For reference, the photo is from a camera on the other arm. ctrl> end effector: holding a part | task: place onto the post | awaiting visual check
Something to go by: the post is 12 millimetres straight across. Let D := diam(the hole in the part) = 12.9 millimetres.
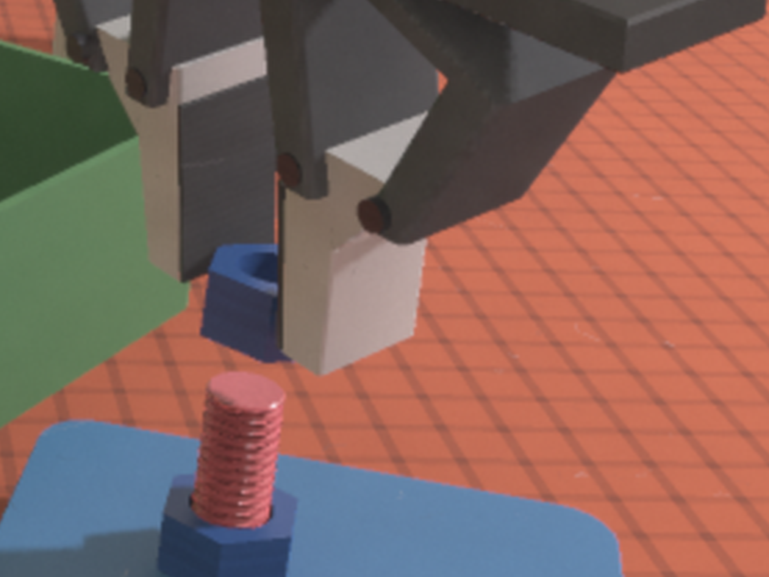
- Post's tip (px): (245, 389)
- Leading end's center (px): (271, 335)
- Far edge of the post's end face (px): (248, 371)
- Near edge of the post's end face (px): (243, 407)
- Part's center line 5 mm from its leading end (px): (276, 302)
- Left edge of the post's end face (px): (206, 383)
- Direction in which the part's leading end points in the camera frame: [-0.10, 0.96, 0.28]
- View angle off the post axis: 62°
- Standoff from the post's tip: 11.2 mm
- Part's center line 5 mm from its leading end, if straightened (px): (275, 303)
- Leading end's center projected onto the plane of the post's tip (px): (262, 403)

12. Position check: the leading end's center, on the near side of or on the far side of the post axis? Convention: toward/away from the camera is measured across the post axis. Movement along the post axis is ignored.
Near side

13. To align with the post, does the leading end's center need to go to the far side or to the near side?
Far side

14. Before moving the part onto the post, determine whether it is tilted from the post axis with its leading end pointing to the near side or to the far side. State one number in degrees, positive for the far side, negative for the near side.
-4

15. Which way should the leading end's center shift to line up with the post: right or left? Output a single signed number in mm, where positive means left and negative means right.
2.6

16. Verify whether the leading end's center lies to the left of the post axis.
No
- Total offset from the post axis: 4.6 mm
